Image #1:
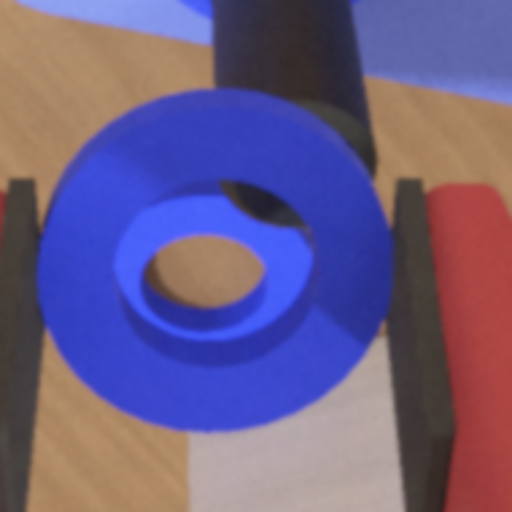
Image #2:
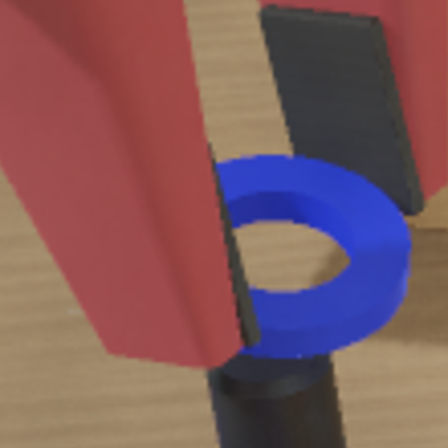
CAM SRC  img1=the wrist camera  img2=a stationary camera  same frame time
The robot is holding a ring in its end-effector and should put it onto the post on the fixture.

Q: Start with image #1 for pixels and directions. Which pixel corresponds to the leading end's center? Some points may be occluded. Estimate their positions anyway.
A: (213, 249)

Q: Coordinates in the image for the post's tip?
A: (298, 177)

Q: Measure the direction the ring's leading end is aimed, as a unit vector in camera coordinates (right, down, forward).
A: [-0.07, -0.28, 0.96]

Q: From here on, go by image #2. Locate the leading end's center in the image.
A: (278, 271)

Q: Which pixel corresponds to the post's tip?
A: (267, 354)

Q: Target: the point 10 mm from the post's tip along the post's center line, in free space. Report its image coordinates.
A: (253, 275)

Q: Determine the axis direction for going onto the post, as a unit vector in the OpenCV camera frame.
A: [0.05, 0.83, 0.56]

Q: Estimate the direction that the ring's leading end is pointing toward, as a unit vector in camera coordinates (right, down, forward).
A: [-0.16, 0.72, 0.68]

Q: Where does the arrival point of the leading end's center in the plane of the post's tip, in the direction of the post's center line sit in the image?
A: (286, 315)

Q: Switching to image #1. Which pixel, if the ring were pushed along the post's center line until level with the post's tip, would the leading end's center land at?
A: (212, 204)

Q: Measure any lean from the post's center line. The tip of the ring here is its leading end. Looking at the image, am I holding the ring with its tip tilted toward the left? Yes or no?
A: Yes

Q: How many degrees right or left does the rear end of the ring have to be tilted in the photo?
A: 4° left.

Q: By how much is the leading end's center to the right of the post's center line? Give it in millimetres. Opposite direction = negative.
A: -7.3

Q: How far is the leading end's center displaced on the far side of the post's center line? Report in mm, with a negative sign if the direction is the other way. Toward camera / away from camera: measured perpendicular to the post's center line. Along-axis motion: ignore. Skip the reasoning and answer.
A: 2.3

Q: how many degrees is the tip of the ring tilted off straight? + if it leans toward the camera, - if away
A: -15°

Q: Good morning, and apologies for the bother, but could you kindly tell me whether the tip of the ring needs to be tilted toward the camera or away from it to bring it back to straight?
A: Toward

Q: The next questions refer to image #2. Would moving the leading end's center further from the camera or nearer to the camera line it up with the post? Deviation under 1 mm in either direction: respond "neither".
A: nearer

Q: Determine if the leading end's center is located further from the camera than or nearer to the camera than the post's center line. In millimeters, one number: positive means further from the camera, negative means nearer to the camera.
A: 7.1
